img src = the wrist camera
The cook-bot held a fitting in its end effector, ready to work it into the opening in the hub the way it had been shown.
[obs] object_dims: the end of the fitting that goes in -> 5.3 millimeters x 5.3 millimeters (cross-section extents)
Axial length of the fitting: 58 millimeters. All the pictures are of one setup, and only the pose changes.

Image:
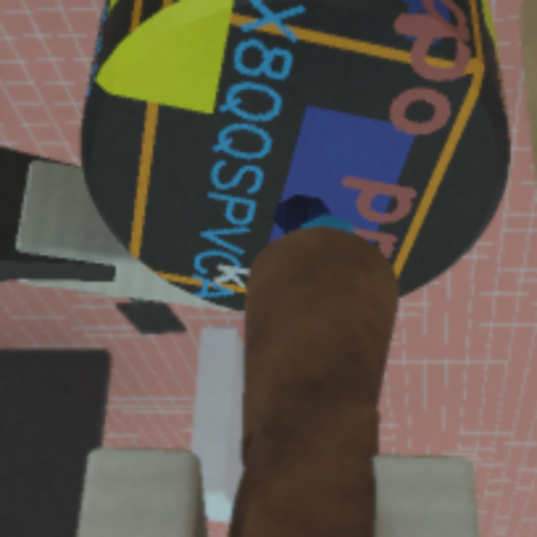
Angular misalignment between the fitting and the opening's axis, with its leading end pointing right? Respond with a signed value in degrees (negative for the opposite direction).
4
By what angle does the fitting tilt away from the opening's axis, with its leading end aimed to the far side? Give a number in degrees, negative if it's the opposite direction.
13
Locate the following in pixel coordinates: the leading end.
x=328, y=241
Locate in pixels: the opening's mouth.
x=302, y=217

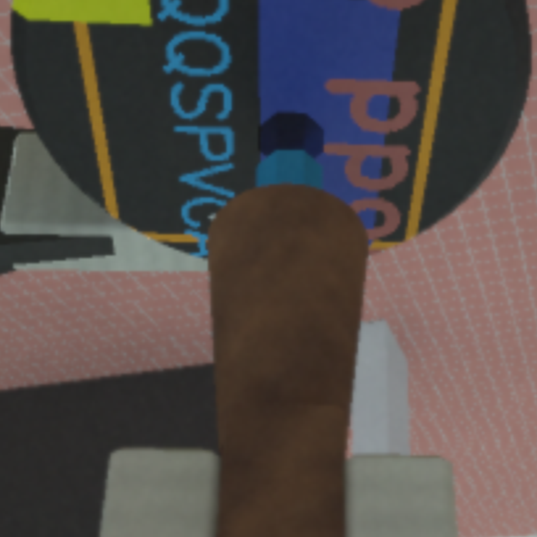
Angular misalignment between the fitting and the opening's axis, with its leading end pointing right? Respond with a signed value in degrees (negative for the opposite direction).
0
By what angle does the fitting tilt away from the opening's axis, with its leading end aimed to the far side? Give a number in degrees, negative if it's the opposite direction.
0
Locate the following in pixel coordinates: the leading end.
x=290, y=174
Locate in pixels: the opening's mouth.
x=290, y=139

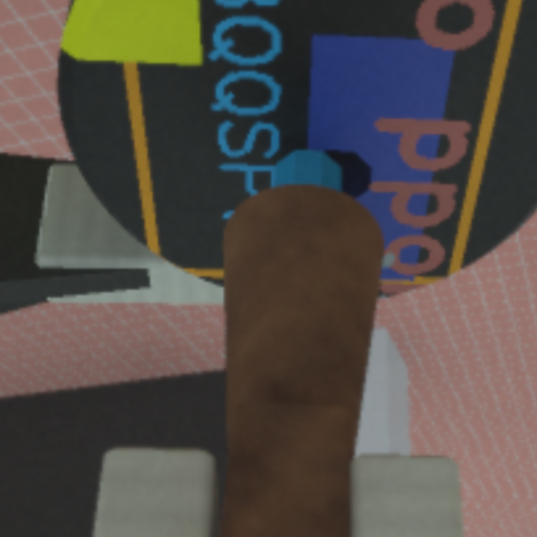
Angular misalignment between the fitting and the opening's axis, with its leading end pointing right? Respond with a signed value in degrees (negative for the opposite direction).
2
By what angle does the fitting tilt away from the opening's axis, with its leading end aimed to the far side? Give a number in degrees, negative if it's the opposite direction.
0
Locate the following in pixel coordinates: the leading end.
x=308, y=174
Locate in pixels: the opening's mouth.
x=337, y=177

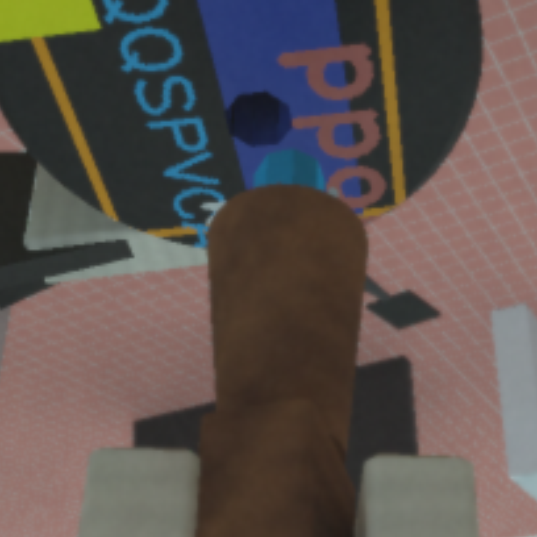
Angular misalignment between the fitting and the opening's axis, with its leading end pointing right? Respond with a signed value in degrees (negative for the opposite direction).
0
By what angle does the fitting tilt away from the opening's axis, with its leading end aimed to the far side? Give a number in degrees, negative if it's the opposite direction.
0
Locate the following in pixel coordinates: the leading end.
x=289, y=174
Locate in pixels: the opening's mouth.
x=258, y=119

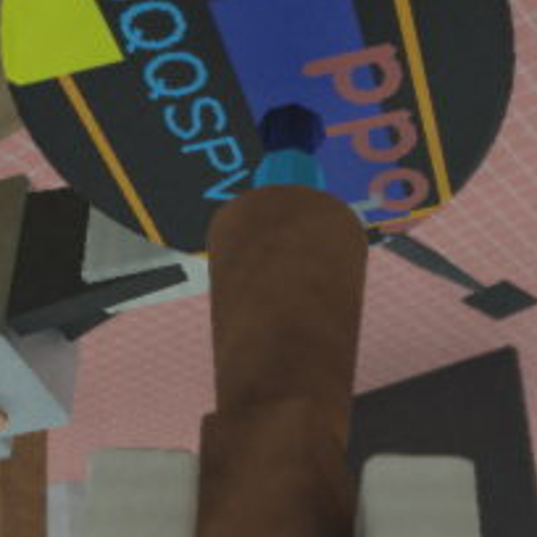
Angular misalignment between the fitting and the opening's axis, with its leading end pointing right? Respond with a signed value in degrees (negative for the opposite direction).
0
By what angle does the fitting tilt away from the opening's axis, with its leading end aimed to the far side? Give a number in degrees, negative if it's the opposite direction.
0
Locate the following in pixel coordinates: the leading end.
x=289, y=174
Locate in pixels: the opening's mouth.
x=291, y=132

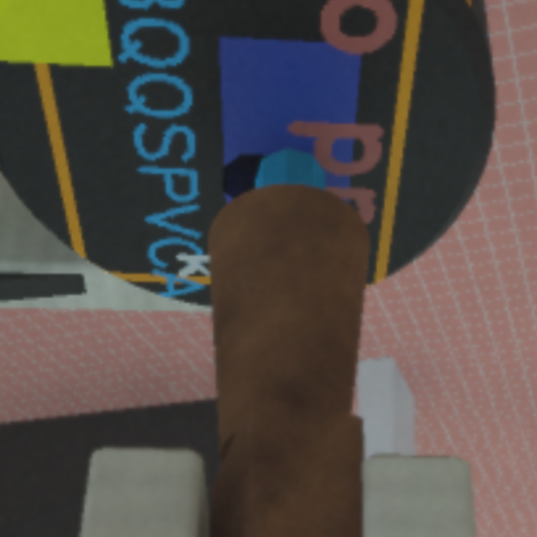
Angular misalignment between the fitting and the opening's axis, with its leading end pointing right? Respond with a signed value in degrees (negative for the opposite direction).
-1
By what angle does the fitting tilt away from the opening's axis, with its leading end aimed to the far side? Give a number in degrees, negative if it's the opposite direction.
-2
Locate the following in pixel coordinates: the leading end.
x=290, y=174
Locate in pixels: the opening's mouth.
x=255, y=181

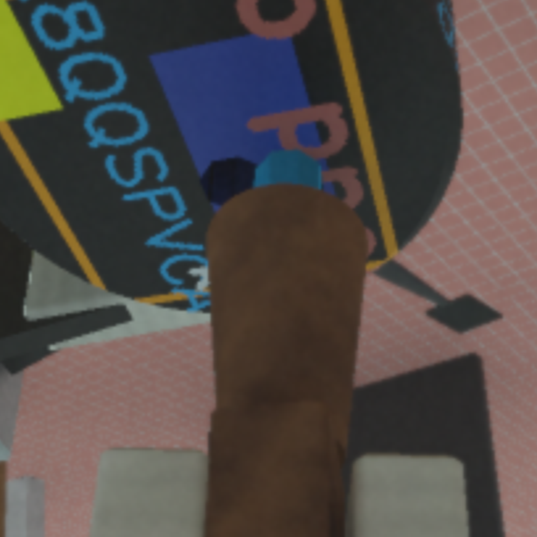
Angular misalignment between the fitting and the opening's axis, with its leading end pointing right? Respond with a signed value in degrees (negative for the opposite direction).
0
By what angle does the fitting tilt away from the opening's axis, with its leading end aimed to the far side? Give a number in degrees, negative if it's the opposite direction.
0
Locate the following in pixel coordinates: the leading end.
x=289, y=174
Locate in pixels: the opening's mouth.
x=235, y=184

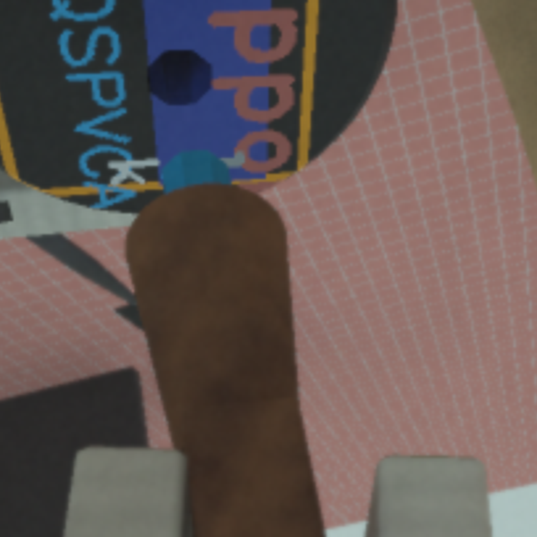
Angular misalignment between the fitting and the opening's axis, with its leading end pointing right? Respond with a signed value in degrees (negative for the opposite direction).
0
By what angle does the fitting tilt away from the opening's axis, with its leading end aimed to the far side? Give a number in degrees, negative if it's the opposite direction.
0
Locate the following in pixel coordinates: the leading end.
x=195, y=175
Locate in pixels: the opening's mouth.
x=179, y=78
